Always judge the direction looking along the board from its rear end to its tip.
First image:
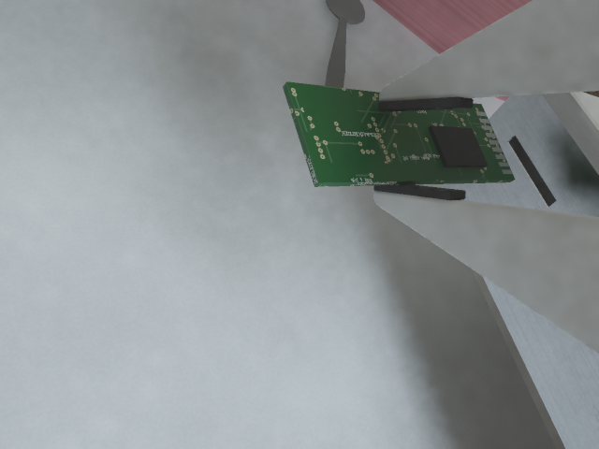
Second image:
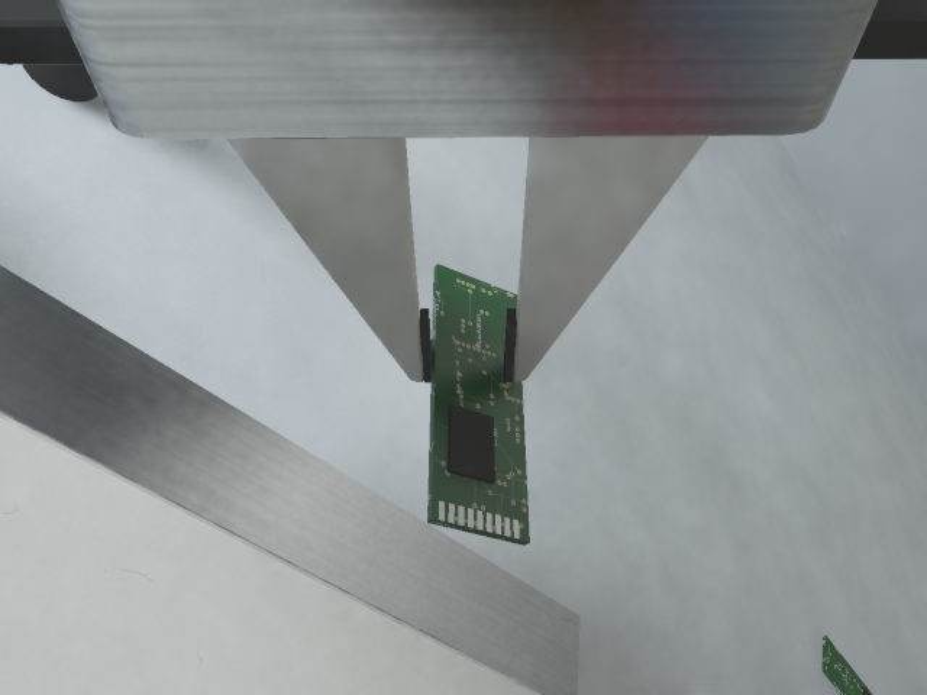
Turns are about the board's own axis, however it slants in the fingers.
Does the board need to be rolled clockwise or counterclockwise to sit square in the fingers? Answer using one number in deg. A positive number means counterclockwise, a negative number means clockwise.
-32
